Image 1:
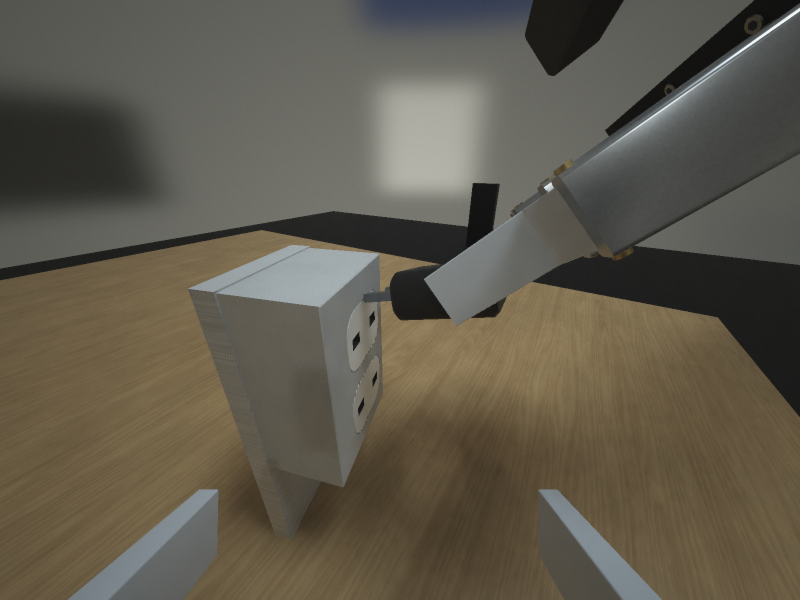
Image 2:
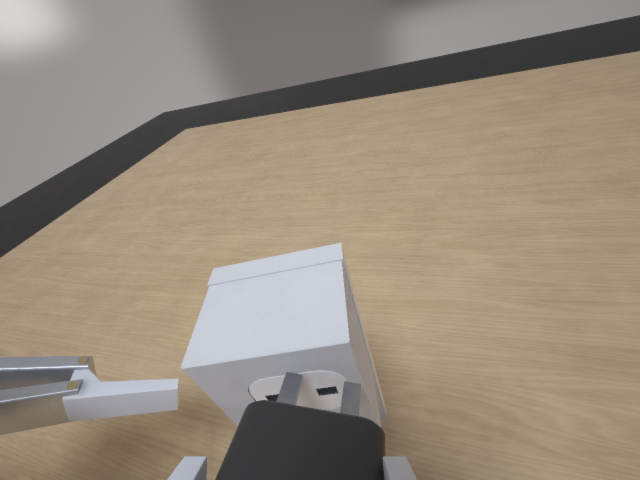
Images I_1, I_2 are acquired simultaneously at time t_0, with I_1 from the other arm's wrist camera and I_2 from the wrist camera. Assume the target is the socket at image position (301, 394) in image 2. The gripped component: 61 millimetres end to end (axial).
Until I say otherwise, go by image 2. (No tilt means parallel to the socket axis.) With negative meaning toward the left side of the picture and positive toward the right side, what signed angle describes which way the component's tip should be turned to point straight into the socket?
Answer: -11°

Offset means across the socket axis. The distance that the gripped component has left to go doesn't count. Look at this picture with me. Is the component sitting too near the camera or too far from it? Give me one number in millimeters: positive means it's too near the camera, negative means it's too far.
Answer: +17 mm

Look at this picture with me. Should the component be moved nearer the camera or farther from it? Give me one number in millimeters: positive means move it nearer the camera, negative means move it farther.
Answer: -17 mm

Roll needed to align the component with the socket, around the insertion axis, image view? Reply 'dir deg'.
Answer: ccw 14

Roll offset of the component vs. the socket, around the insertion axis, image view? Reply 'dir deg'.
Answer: cw 14

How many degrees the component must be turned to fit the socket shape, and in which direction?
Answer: 14° counterclockwise

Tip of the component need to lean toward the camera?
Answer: Yes

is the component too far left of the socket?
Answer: no

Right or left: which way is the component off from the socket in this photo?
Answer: It's off to the right.
